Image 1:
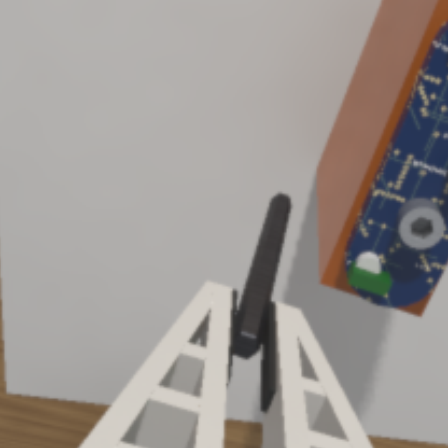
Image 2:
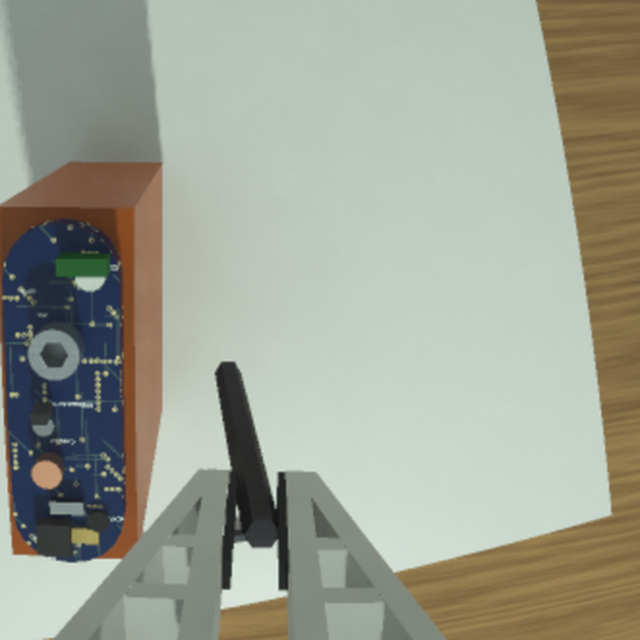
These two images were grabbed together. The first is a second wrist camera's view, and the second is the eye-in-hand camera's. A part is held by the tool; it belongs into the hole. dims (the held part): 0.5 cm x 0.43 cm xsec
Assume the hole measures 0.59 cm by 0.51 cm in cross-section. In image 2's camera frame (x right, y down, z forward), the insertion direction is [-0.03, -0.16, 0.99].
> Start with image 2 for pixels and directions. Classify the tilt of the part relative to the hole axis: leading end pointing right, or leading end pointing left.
Left
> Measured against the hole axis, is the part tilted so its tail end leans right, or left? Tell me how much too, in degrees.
3.0° right
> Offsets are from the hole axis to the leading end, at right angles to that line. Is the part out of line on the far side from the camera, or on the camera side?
On the camera side, 10.2 mm.
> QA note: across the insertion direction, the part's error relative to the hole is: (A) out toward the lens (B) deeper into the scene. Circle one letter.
A
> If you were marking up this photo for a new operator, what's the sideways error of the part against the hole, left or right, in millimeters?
Right, 33.8 mm
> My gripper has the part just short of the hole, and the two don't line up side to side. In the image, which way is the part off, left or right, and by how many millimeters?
Right, 33.8 mm
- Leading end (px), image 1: [281, 202]
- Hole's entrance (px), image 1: [421, 228]
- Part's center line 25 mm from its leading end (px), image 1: [271, 241]
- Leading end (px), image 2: [227, 372]
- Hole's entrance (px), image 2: [53, 355]
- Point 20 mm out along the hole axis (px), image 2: [36, 385]
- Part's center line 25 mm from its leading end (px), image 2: [237, 416]
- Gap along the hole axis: 12.5 mm
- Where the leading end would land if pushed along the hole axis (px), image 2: [227, 353]
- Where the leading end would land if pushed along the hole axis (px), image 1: [283, 185]
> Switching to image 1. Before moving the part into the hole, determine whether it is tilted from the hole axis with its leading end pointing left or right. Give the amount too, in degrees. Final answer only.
2.7° right
